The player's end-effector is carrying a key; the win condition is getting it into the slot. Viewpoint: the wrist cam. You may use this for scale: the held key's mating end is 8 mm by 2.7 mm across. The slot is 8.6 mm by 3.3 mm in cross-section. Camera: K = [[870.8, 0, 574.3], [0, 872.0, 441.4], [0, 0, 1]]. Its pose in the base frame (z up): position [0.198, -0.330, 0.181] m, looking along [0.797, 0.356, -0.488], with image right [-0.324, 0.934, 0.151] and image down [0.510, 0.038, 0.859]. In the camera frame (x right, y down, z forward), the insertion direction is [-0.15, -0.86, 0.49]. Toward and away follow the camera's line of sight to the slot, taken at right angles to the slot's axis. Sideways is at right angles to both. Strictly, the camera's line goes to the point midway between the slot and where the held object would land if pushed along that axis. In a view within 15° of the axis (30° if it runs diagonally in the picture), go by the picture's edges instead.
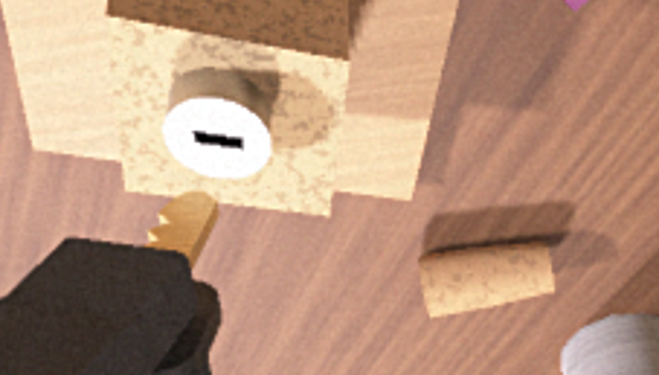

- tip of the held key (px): (197, 197)
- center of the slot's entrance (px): (218, 140)
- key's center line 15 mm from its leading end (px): (172, 242)
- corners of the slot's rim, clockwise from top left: (192, 128), (244, 136), (243, 150), (192, 143)
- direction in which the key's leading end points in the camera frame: [-0.07, -0.67, 0.74]
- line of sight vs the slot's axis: 41.7 deg
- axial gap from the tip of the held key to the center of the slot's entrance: 17.3 mm
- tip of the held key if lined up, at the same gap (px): (213, 210)
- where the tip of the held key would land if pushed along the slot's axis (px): (203, 126)
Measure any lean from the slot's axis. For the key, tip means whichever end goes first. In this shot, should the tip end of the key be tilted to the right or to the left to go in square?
It should be tilted to the left.
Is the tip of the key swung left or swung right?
It's swung right.
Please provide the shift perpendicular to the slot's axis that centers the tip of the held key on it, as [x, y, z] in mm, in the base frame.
[2.5, 2.4, 0.0]
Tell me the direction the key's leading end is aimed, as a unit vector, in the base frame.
[0.27, 0.18, -0.95]
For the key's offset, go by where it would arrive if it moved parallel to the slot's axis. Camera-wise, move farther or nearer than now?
Farther
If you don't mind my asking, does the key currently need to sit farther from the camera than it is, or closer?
farther
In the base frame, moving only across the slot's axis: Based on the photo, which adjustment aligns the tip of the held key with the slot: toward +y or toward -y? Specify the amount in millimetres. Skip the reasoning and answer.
+y, 2.4 mm
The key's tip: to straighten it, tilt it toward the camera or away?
Toward, by 15.3°.
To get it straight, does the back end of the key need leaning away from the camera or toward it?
Away from the camera
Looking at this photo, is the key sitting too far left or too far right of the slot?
It's sitting too far left.
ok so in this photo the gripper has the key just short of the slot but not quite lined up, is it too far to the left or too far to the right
too far to the left
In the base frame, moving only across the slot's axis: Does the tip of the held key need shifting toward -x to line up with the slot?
no
